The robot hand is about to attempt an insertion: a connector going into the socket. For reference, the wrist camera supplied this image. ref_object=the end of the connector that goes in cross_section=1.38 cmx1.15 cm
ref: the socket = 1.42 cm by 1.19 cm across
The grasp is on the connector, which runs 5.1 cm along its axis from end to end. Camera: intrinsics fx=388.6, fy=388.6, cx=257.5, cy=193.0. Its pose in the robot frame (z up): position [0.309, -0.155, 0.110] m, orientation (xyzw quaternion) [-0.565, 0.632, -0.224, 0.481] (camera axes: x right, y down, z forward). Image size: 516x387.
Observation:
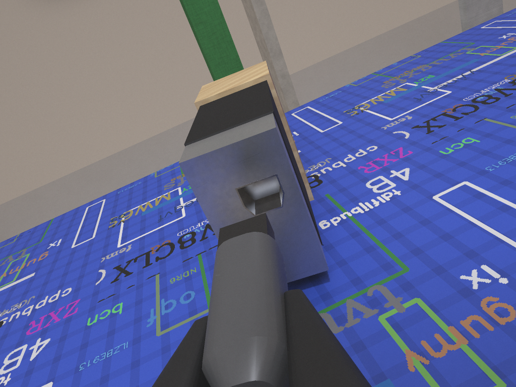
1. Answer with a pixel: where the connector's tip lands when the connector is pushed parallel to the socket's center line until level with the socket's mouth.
[249, 194]
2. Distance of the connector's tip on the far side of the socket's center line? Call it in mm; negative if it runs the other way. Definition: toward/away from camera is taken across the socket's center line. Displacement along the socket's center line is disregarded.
-1.3
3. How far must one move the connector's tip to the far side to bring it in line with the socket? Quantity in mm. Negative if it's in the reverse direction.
1.3
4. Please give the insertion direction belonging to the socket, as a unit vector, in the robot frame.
[0.99, 0.13, 0.00]
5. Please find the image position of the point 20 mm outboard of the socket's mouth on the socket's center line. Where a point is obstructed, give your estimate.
[264, 227]
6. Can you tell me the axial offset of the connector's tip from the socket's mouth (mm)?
26.2 mm
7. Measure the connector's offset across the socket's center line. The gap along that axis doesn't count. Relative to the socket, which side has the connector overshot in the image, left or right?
Left
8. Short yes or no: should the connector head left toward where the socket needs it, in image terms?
No
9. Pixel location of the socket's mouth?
[262, 196]
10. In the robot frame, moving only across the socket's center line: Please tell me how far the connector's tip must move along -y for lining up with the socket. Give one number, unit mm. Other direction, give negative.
3.8
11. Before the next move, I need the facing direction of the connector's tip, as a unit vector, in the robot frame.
[0.99, 0.14, -0.01]
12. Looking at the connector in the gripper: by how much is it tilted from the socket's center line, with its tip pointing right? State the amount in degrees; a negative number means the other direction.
0.1
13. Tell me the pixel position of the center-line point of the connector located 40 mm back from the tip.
[251, 349]
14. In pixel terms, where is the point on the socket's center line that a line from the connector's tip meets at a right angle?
[265, 239]
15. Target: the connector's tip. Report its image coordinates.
[250, 236]
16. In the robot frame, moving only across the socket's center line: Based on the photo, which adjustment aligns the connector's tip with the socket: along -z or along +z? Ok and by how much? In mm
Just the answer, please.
-z, 2.6 mm
